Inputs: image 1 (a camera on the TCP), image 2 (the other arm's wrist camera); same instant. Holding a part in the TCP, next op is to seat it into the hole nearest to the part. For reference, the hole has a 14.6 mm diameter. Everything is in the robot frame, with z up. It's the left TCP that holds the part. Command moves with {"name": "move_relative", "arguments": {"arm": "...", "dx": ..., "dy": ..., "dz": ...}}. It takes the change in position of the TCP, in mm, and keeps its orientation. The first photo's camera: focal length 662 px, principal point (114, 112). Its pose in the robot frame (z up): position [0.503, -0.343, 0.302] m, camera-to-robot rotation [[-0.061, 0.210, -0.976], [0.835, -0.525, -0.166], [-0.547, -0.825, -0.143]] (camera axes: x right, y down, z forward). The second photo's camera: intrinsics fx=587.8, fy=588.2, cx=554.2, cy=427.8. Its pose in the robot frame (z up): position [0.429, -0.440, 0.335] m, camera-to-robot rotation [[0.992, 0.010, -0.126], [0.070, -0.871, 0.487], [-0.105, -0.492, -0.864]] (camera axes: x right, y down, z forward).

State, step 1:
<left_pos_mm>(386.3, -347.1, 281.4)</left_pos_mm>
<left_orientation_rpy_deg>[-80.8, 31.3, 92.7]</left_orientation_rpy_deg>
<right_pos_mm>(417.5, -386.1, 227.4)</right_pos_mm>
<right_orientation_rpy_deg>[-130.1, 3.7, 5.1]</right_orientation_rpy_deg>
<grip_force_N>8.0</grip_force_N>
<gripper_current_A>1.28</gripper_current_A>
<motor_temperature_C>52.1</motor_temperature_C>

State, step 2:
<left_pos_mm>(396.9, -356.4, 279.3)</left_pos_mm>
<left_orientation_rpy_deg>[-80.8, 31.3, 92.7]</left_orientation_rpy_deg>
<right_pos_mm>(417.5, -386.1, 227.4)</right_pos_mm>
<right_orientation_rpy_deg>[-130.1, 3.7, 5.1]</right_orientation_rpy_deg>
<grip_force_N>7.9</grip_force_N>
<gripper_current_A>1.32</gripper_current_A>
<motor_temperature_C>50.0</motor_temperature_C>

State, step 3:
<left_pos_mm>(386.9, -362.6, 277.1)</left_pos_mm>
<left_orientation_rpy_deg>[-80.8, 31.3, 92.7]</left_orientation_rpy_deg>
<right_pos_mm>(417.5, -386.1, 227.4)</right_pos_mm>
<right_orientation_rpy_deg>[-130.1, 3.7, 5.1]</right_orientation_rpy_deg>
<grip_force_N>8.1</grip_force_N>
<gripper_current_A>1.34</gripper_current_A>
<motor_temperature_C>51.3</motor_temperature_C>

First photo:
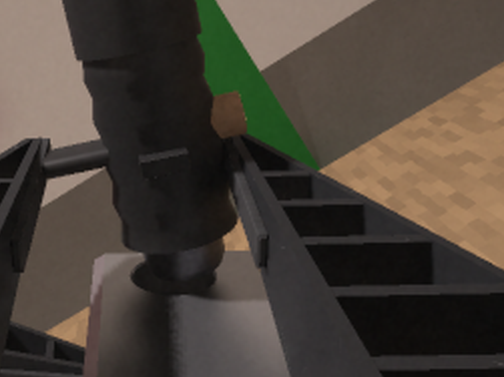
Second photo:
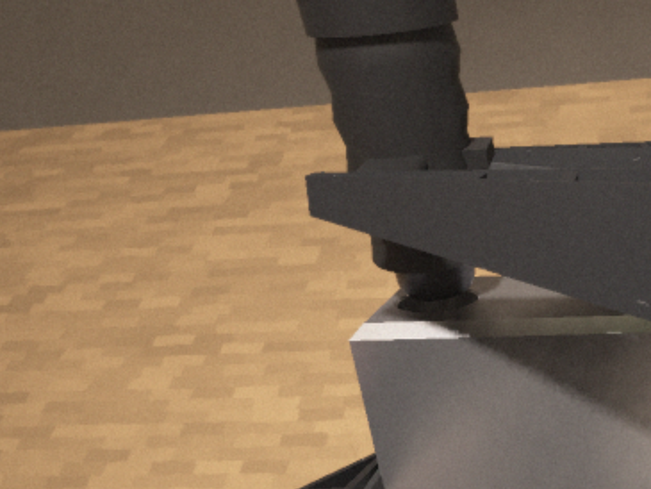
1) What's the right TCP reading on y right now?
-386.1

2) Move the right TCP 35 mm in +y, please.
{"name": "move_relative", "arguments": {"arm": "right", "dx": 0.0, "dy": 35.0, "dz": 0.0}}
